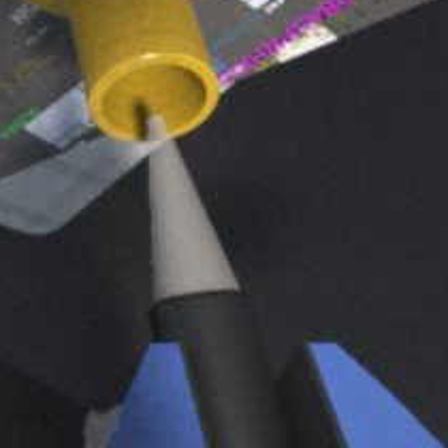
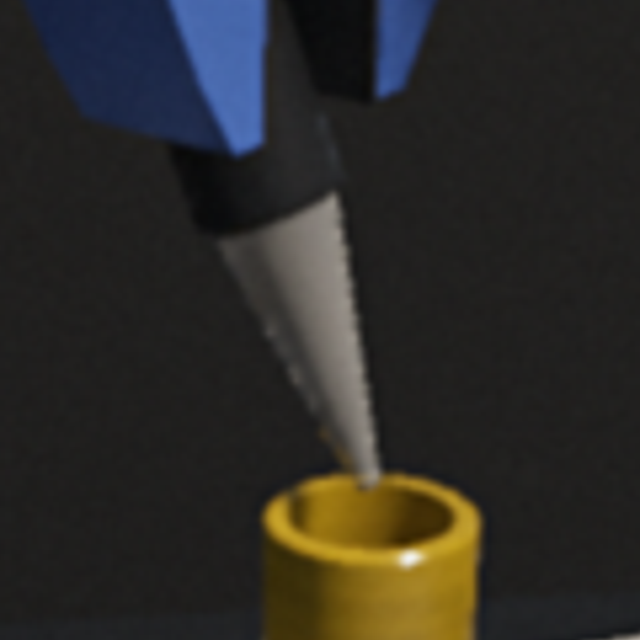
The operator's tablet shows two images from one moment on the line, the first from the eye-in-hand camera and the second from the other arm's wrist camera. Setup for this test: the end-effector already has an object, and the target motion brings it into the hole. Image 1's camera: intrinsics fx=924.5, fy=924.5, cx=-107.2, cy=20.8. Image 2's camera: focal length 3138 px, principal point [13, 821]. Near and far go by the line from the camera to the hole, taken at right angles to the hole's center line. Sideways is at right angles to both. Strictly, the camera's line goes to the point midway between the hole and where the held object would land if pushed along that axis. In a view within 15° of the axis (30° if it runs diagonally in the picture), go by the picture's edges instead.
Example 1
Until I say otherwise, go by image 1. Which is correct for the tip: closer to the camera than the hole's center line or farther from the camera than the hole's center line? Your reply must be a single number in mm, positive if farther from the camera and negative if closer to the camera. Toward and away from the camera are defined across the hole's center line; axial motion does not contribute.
1
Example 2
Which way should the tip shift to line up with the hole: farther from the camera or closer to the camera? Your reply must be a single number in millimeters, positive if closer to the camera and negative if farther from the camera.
1
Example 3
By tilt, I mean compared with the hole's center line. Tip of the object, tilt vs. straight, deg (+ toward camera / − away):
22°
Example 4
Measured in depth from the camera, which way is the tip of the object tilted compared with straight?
Toward the camera
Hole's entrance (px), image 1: [153, 101]
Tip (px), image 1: [155, 118]
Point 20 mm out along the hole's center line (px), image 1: [182, 204]
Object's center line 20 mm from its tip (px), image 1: [185, 246]
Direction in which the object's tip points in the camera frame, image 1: [-0.09, -0.89, 0.46]
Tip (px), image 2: [367, 485]
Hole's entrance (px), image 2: [371, 515]
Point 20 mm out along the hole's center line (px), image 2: [378, 317]
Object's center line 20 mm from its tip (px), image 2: [299, 289]
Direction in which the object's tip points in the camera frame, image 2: [0.35, 0.89, 0.30]
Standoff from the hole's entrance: 3 mm
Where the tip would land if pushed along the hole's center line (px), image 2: [366, 513]
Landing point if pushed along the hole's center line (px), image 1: [151, 104]
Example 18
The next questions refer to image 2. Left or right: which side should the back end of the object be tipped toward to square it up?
Right
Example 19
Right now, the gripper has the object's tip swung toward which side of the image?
Right
